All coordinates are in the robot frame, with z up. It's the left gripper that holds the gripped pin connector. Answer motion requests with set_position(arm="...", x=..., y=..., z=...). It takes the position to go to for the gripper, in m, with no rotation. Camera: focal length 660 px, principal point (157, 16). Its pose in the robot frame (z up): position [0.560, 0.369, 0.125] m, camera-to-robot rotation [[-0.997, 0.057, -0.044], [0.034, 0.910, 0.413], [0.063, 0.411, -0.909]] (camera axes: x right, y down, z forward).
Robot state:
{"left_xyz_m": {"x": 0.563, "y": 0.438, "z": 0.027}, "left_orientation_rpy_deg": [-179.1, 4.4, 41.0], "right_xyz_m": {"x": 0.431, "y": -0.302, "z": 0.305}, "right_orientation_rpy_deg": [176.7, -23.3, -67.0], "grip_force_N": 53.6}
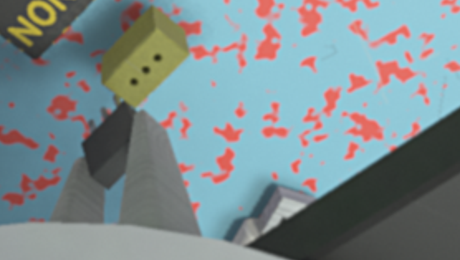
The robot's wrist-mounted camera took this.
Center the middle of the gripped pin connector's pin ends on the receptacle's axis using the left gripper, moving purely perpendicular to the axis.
set_position(arm="left", x=0.554, y=0.430, z=0.027)

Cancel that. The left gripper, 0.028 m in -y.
set_position(arm="left", x=0.563, y=0.410, z=0.027)
